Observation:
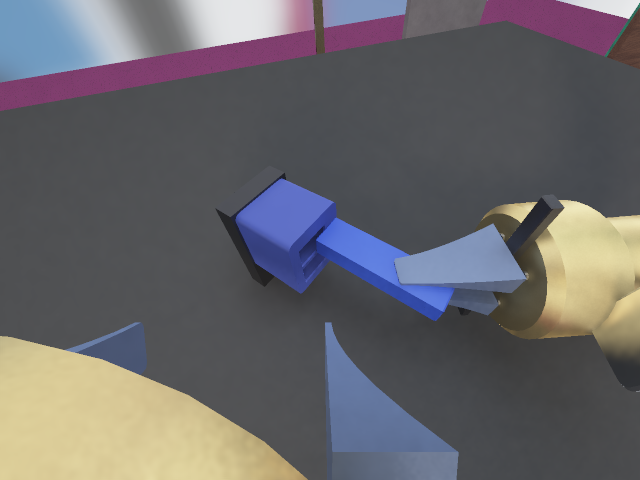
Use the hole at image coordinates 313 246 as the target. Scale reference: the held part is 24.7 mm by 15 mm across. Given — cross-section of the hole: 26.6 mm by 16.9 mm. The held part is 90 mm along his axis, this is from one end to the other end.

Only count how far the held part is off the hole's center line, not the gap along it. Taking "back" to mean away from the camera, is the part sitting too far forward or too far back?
too far back
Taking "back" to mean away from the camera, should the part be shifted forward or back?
forward
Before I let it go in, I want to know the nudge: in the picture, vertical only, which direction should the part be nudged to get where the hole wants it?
Down
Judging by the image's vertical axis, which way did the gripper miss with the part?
Up
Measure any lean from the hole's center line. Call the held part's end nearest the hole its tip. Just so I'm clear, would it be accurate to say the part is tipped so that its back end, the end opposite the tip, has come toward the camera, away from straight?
No
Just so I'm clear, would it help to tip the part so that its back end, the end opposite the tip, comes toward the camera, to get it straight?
Yes
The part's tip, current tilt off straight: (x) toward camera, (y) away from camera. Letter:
x
